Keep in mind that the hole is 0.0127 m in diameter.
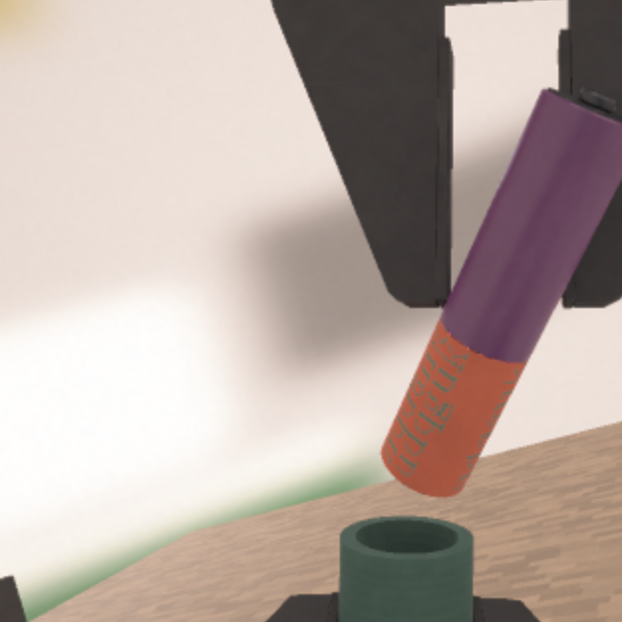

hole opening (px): (407, 535)
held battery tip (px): (422, 467)
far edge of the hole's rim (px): (407, 519)
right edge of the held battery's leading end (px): (462, 481)
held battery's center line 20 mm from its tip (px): (491, 322)
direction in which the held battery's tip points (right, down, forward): [-0.36, 0.86, 0.36]
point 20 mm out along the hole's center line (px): (410, 371)
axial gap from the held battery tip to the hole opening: 9.4 mm
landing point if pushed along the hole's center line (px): (420, 549)
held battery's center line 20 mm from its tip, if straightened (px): (425, 295)
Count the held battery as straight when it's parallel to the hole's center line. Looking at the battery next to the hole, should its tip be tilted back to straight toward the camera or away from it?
Its tip should be tilted back toward the camera.
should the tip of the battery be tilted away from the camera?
no
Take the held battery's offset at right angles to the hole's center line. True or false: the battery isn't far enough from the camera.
True
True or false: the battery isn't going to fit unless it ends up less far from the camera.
False
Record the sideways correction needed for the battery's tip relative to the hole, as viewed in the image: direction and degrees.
Right, 21°
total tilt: 30°
